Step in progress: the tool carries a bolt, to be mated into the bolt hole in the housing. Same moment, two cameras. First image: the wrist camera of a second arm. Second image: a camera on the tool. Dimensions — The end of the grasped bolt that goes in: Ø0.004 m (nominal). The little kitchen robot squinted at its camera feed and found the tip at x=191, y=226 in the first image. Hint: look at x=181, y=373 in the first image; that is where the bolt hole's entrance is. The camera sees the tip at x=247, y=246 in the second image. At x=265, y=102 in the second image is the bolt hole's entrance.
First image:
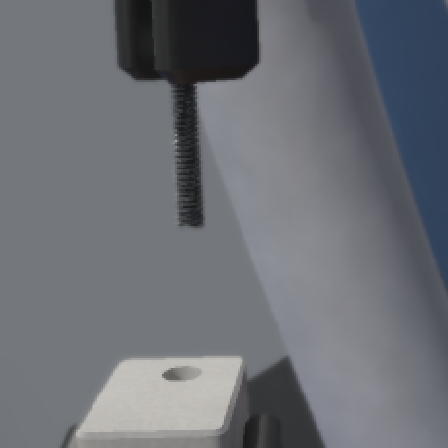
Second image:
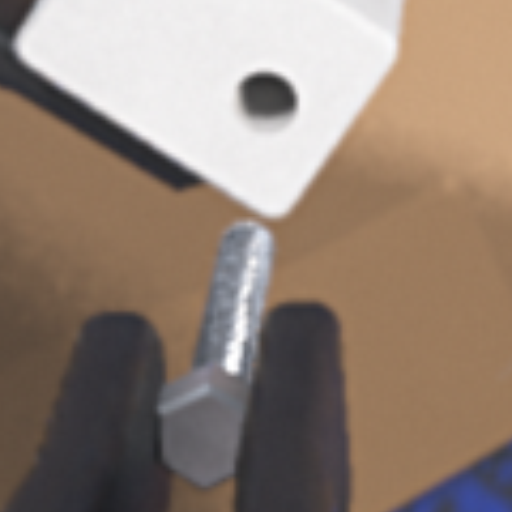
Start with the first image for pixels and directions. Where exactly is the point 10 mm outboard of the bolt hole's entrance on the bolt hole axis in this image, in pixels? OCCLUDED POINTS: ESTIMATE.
x=177, y=303

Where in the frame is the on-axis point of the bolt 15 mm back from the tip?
x=185, y=119

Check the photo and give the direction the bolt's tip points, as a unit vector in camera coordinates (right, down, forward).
[0.04, 1.00, 0.08]

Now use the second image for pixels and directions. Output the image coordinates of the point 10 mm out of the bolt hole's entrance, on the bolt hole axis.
x=252, y=152

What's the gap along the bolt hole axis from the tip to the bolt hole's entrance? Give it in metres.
0.0202 m

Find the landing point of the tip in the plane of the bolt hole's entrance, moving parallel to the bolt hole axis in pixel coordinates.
x=274, y=137

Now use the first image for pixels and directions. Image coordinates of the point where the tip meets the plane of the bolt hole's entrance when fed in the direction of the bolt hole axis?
x=198, y=367

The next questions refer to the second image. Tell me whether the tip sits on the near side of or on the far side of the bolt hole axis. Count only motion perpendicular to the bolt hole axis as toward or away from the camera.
Far side

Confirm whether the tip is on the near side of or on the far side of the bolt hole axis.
Far side

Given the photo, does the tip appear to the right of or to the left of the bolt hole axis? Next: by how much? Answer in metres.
Right, 0.0014 m

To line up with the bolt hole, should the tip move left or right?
Left

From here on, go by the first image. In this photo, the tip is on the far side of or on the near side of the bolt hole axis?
Far side

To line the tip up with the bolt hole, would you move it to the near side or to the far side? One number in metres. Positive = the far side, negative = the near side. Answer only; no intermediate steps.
-0.0018
